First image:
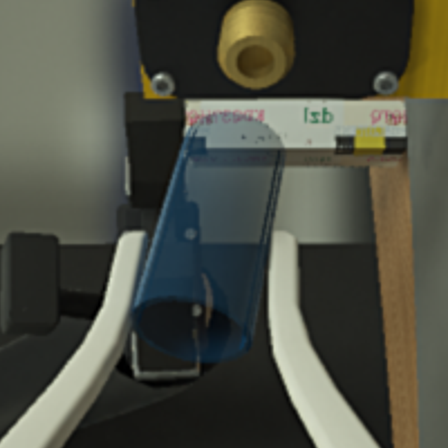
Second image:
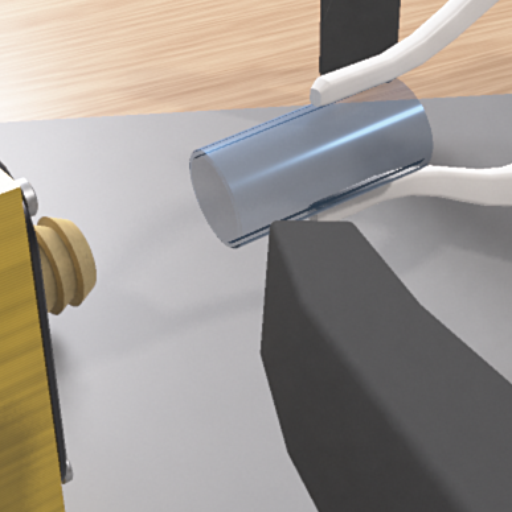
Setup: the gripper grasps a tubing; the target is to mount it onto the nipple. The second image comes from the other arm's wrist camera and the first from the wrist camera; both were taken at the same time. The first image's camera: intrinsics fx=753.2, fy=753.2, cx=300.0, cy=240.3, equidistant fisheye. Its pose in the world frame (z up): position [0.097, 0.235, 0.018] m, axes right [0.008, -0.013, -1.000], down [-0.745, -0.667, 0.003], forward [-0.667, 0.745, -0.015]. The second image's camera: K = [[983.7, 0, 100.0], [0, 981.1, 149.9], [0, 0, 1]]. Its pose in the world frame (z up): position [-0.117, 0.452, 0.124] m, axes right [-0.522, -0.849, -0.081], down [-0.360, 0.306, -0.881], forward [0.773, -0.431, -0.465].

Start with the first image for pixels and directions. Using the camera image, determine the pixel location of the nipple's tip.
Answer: (255, 62)
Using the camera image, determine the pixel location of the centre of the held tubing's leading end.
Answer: (235, 149)
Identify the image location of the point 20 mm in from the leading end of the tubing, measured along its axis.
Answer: (215, 227)
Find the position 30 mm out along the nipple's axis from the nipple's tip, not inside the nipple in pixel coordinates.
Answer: (249, 137)
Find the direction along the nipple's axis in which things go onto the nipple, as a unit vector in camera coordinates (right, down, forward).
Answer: [-0.01, -0.67, 0.74]
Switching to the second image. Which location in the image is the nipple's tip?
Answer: (77, 254)
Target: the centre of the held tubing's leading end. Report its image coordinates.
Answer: (213, 199)
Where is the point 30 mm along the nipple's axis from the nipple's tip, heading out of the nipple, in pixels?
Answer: (209, 200)
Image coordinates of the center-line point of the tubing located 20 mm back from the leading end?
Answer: (304, 162)
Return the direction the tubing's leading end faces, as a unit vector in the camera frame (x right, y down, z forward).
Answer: [-0.91, 0.35, -0.23]
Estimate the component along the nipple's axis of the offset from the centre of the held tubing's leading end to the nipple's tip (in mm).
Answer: 27.6
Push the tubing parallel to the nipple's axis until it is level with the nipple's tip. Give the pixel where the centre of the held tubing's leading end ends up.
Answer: (88, 251)
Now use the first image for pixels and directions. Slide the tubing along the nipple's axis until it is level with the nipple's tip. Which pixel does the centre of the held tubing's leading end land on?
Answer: (242, 79)
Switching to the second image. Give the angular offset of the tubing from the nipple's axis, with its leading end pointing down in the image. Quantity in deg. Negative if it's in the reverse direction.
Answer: 0
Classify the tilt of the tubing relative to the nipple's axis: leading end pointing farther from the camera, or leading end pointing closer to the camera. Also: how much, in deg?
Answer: 12° farther
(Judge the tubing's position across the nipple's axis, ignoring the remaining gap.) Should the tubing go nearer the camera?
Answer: No
